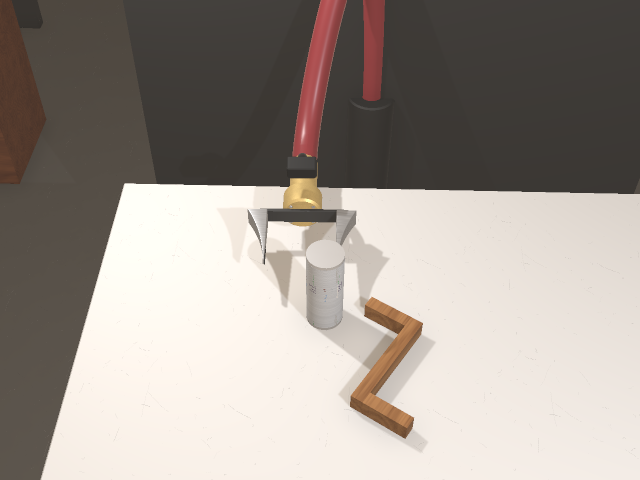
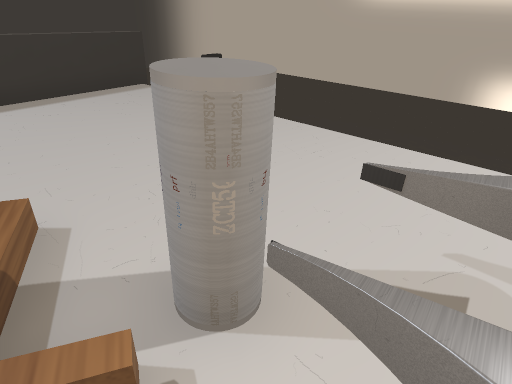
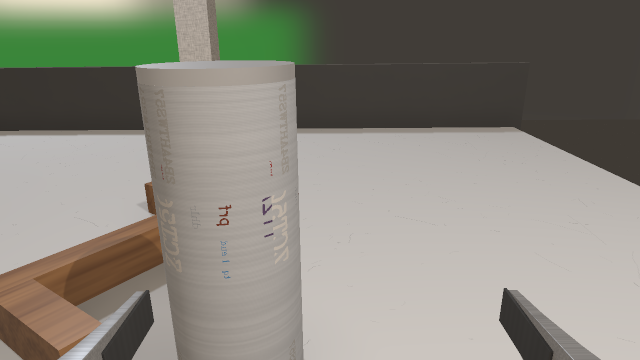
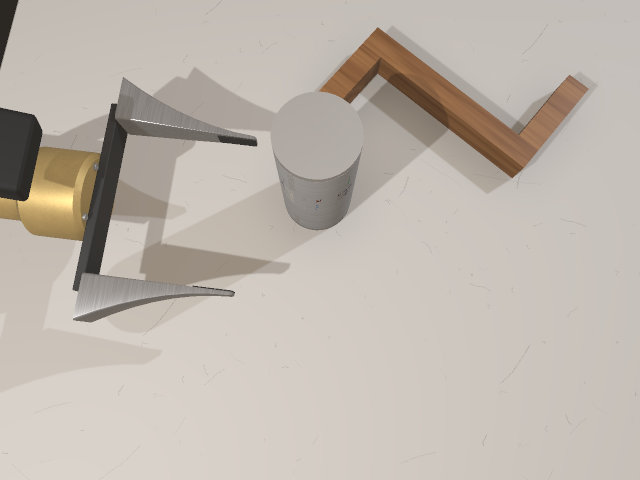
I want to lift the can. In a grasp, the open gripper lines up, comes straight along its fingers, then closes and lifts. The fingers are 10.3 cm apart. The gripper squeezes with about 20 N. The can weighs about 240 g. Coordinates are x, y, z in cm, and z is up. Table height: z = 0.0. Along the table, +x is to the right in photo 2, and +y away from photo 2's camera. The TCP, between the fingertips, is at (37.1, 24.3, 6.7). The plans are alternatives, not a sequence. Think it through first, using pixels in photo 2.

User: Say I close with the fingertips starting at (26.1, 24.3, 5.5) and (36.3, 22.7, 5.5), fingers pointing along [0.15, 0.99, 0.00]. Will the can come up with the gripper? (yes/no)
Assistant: Open fingertips: (120, 215) and (311, 238)
Their height above the table: 5.5 cm
Way in: clear.
The fingers overlap it by 2.1 cm from their tips.
Width at the pads: 5.1 cm
Once gripped, the pads press on it about 10° from head-on.
Weight: about 240 g
Center of mass: (216, 201)
The pads can hold that.
Answer: yes

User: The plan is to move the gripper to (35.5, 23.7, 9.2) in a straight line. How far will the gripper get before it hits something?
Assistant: Path of the gripper's tip: (325, 202) to (302, 162)
Height above the table: 6.7 cm to 9.2 cm
Nothing is in the way.
Answer: All the way

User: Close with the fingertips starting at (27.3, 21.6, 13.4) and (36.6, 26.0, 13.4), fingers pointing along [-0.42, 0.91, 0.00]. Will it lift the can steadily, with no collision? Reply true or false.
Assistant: Open fingertips: (94, 71) and (329, 64)
Their height above the table: 13.4 cm
Way in: clear.
The fingers overlap it by 2.2 cm from their tips.
Width at the pads: 5.1 cm
Once gripped, the pads press on it about 10° from head-on.
Weight: about 240 g
Center of mass: (216, 201)
The pads can hold that.
Answer: true
